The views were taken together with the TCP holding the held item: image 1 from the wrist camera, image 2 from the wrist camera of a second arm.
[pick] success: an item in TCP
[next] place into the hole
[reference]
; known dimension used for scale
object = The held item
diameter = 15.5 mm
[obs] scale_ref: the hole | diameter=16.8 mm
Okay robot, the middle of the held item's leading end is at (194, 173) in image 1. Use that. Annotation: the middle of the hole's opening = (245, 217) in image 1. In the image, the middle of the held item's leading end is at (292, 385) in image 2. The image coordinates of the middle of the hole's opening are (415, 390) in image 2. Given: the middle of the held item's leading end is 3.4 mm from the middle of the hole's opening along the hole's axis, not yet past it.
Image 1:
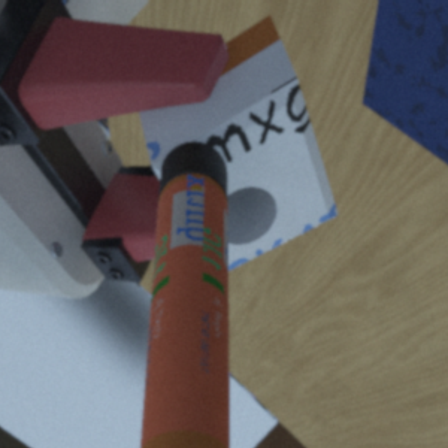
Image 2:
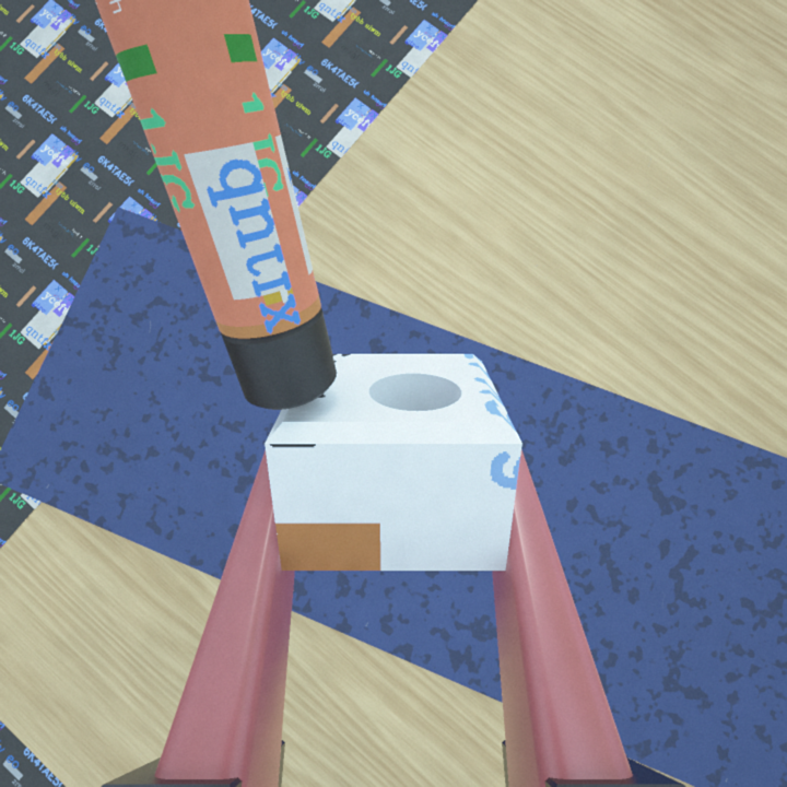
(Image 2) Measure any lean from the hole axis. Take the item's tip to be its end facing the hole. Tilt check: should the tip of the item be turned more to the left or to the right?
left

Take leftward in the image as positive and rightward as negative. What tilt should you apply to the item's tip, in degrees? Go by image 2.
9°

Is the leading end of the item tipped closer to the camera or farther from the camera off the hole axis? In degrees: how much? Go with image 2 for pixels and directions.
8° farther

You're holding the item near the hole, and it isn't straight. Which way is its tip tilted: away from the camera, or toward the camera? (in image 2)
away

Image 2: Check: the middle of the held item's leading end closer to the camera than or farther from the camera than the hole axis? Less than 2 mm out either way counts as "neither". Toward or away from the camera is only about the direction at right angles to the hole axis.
closer

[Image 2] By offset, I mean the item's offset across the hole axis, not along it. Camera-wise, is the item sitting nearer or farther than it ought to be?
nearer

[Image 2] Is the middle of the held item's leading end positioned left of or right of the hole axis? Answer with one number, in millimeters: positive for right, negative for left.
-21.1

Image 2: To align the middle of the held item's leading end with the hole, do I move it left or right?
right
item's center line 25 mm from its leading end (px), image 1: (191, 243)
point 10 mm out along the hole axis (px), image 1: (253, 243)
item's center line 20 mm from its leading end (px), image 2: (256, 268)
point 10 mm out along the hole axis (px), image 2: (416, 337)
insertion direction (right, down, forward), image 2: [0.00, 0.91, 0.41]
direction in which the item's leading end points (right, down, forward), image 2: [0.14, 0.83, 0.54]
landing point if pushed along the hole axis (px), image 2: (294, 404)
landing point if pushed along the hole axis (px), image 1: (191, 163)

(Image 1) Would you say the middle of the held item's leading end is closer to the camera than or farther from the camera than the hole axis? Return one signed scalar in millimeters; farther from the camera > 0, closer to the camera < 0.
-19.7

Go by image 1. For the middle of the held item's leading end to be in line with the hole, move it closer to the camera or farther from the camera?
farther
